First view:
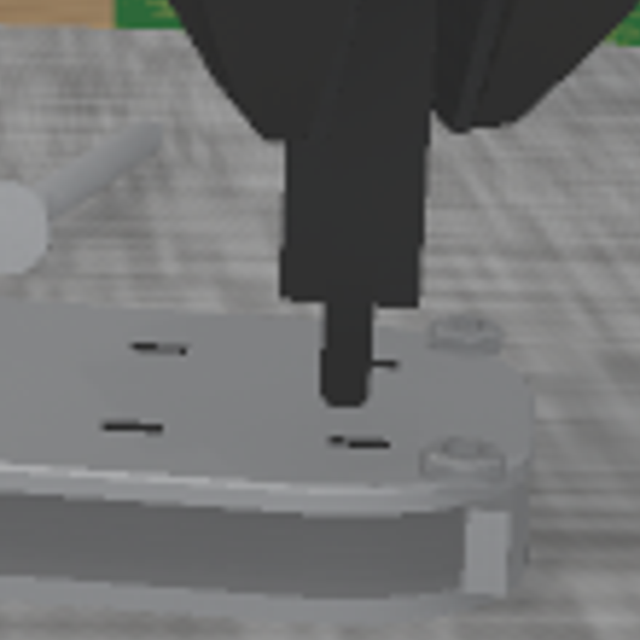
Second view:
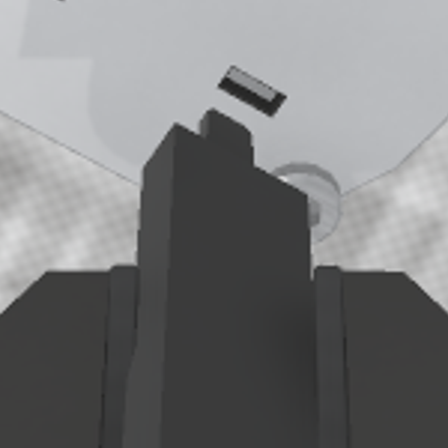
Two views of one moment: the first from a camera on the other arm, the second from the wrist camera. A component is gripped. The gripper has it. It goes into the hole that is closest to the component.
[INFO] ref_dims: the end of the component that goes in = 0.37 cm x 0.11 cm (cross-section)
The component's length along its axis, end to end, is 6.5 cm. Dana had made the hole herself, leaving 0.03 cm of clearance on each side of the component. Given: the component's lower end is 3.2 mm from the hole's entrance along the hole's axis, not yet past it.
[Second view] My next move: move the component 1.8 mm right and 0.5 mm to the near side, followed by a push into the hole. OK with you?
Yes. It's already straight, so go ahead.

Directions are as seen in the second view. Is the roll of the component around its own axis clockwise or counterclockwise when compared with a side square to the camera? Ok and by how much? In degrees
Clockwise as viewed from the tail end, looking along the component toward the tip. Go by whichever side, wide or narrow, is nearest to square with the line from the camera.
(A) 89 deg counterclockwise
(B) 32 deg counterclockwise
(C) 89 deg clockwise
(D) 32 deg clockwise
D

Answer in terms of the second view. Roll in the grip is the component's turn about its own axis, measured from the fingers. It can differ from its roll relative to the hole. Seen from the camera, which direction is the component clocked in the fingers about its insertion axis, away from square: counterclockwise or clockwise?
clockwise
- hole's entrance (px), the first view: (359, 443)
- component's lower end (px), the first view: (343, 405)
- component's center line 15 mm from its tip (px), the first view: (354, 205)
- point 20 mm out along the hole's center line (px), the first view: (374, 178)
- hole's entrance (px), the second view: (252, 91)
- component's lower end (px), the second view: (226, 121)
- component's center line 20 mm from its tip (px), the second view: (225, 281)
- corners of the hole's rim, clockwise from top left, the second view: (233, 69), (283, 97), (271, 114), (220, 86)
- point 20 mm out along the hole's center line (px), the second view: (254, 245)
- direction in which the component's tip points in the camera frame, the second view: [-0.03, -0.56, 0.83]
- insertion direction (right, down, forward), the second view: [-0.03, -0.56, 0.83]
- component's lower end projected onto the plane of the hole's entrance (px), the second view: (226, 98)
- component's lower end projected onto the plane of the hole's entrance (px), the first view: (341, 447)

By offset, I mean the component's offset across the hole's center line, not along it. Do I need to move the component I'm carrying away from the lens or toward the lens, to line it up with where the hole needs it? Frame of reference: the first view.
I need to move it away from the lens.
